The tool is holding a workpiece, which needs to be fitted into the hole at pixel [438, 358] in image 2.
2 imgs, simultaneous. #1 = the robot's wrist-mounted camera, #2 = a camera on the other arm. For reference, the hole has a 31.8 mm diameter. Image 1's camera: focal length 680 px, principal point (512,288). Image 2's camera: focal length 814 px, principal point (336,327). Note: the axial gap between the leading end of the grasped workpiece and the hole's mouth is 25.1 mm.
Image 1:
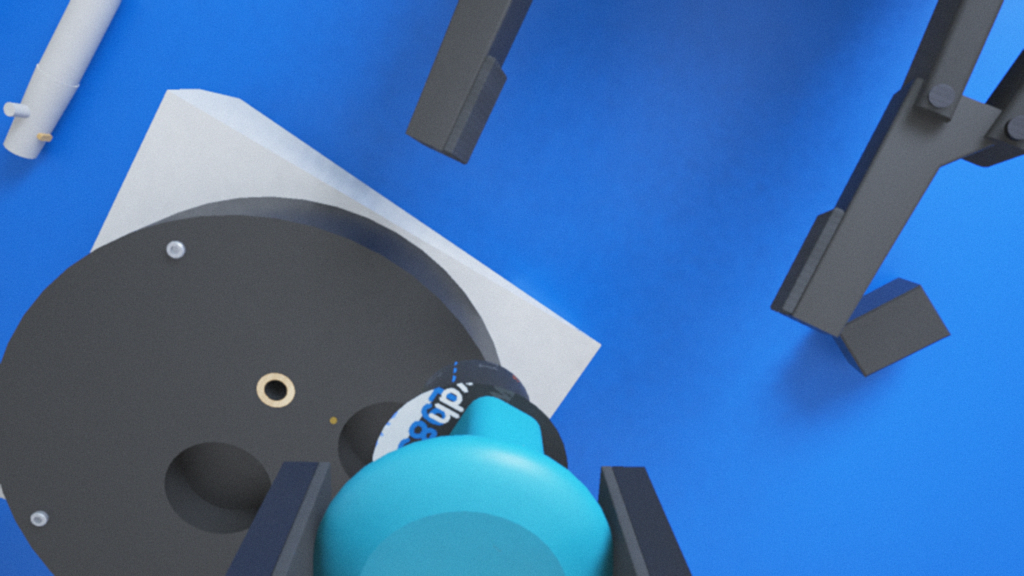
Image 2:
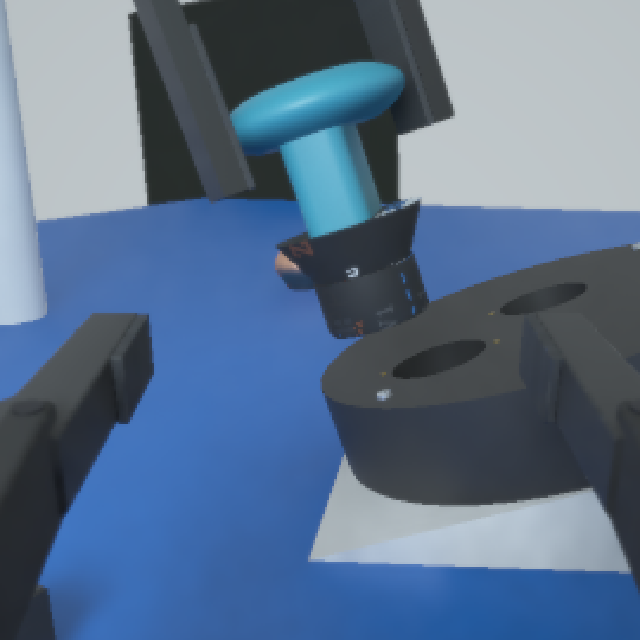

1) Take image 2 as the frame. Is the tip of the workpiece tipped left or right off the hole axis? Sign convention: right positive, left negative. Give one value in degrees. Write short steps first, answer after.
Tip at (380,320)
50 mm back along its center line: (323,146)
If it were straight, that would be at (320,147)
The difference has a component of 2.4 px right
At about 3.73 px/mm, that's 2.4 / 3.73 = 0.6 mm
Its back end leans asin(0.6 / 50) = 1° that way, so its tip points left
Answer: -1
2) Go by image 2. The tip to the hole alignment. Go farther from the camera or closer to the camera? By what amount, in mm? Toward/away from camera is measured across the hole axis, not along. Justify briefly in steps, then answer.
Image 2: tip at (380,320), hole at (438,358)
Image 1: tip at (474,410), hole at (391,449)
Let g be the gap along the axis, d the offset away from image 2's camera, and s the offset to the right in image 2
s ≈ -12.9 mm
In image 2 it looks 15.2 mm out along the axis: 0.96 g + 0.27 d + 0.01 s = 15.2
In image 1 it looks -13.9 mm out along the axis: 0.51 g + 0.85 d - 0.13 s = -13.9
Solving: g = 25.4 mm, d = -33.6 mm
Answer: 33.6 mm farther
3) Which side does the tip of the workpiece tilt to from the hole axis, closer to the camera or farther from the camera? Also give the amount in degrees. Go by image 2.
1 degree closer
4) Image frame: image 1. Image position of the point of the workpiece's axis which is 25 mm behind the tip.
(471,462)
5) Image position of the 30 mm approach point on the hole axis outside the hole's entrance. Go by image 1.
(376,509)
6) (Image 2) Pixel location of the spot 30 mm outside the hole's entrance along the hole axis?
(409,271)
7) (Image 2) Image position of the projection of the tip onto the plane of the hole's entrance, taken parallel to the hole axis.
(408,401)
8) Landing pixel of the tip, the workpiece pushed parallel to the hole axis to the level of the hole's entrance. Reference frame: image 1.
(475,370)
